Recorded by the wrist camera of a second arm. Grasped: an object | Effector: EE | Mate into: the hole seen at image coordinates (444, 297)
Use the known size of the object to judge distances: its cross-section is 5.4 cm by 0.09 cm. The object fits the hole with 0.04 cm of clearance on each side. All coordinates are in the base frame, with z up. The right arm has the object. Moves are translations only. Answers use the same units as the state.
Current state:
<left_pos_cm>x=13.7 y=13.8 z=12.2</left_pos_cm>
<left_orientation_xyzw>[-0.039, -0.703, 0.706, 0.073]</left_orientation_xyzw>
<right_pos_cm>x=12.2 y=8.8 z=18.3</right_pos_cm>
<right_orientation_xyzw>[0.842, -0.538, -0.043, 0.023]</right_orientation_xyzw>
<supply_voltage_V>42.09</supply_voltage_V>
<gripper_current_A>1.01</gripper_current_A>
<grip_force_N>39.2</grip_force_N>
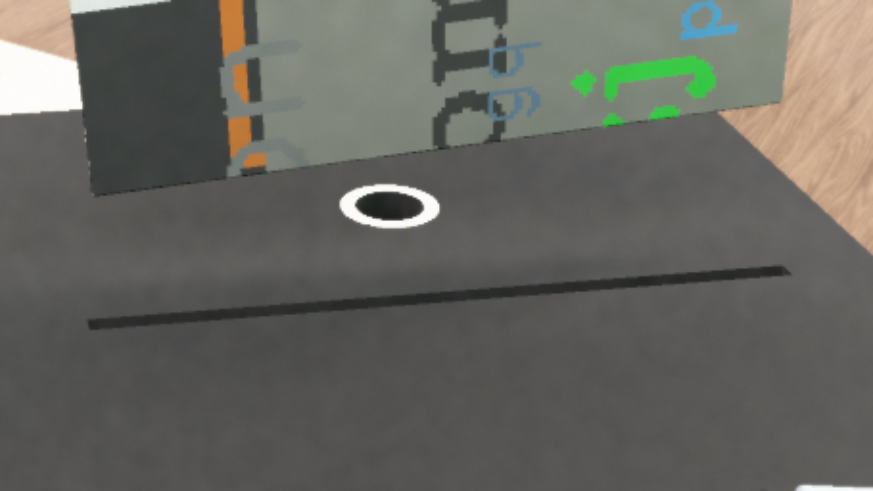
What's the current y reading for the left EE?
13.8

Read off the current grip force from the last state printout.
39.2 N

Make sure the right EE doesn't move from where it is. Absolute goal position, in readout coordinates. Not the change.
x=12.2 y=8.8 z=18.3
